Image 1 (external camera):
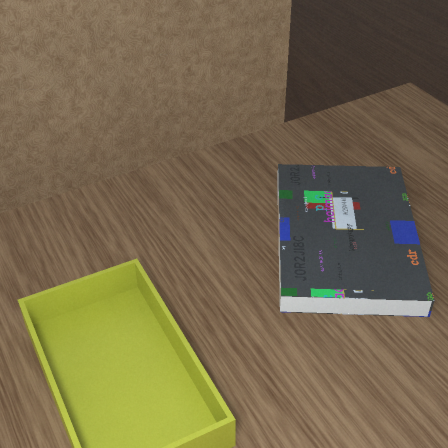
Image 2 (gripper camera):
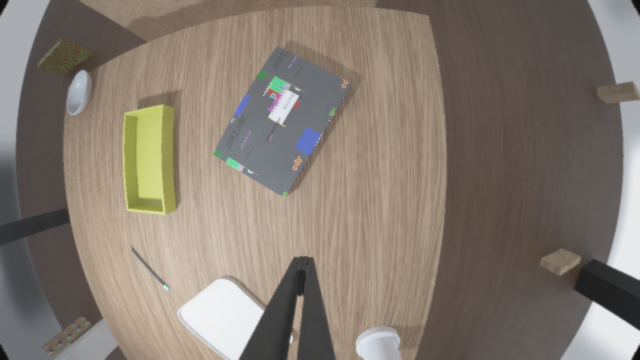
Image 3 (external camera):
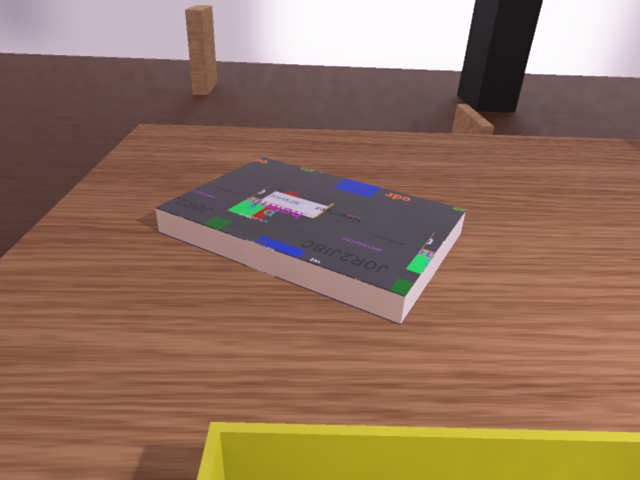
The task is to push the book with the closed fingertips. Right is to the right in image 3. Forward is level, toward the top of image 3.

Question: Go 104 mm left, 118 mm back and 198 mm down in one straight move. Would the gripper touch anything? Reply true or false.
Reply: true
